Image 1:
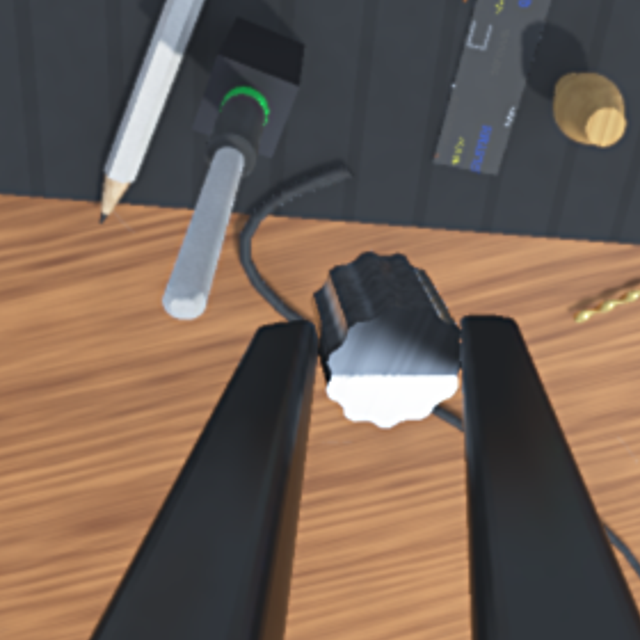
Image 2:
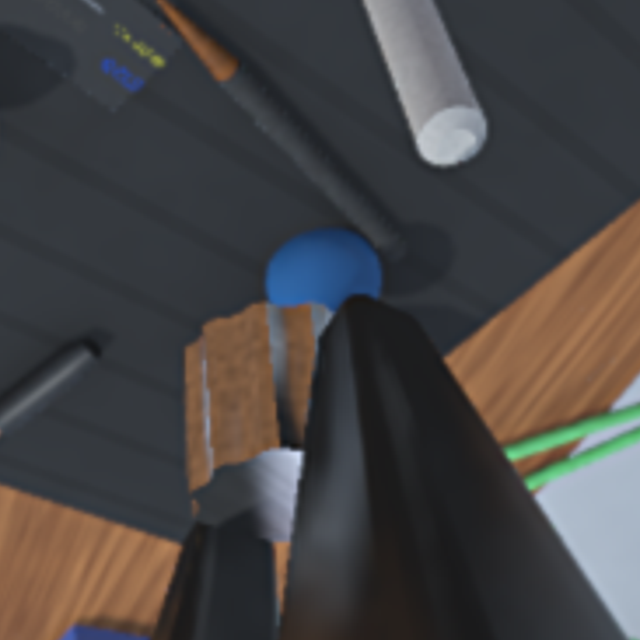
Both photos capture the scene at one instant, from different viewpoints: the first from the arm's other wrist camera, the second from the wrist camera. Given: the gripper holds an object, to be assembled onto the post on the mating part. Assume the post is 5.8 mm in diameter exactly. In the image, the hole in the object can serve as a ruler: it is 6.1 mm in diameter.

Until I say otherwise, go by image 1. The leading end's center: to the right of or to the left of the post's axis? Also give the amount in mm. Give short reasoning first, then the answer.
Leading end at [373, 307], post at [182, 307]
Gap along the axis ≈ 1.7 mm
Pushed straight on, it lands at [372, 301]
Its miss has a component of 187.9 px to the right
Scale that way ≈ 7.2 px/mm
Offset = 187.9 / 7.2 = 26.1 mm
=> Right, 26.1 mm
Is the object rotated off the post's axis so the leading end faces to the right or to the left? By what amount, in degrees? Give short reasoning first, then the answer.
Leading end at [373, 307]
10 mm back along its center line: [389, 346]
If it were straight, that would be at [376, 349]
The difference has a component of 12.4 px to the right
At about 7.57 px/mm, that's 12.4 / 7.57 = 1.6 mm
Its back end leans asin(1.6 / 10) = 9° that way, so its leading end points to the left
=> Left, 9 degrees
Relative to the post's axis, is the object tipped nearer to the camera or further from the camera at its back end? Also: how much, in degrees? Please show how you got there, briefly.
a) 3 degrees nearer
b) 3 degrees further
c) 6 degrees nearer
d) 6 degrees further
Leading end at [373, 307]
10 mm back along its center line: [389, 346]
If it were straight, that would be at [376, 349]
The difference has a component of 3.1 px nearer to the camera
At about 6.31 px/mm, that's 3.1 / 6.31 = 0.5 mm
Its back end leans asin(0.5 / 10) = 3° that way, so its leading end points further from the camera
=> a
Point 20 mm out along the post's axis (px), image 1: [153, 401]
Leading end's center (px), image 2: [278, 359]
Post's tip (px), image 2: [456, 146]
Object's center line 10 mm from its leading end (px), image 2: [287, 451]
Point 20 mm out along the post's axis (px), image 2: [525, 317]
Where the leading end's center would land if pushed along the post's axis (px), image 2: [275, 346]
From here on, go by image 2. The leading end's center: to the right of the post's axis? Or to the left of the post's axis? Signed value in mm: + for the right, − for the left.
-20.3
